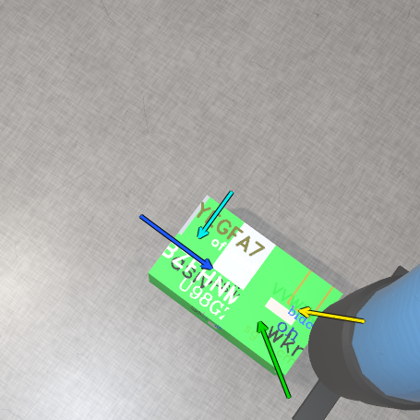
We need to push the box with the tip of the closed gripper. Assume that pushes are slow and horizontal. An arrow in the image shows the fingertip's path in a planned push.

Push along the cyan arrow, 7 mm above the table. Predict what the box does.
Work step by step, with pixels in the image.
The push goes from (231, 192) to (199, 236).
In the image, it goes mostly down.
The center of mass is at (241, 287). Projected to the push's height, it's at (238, 290).
The push's line passes left of the center of mass.
Pushing down, left of the center of mass, turns it counterclockwise.
Answer: It slides, and turns counterclockwise by about 25° (seen from above).
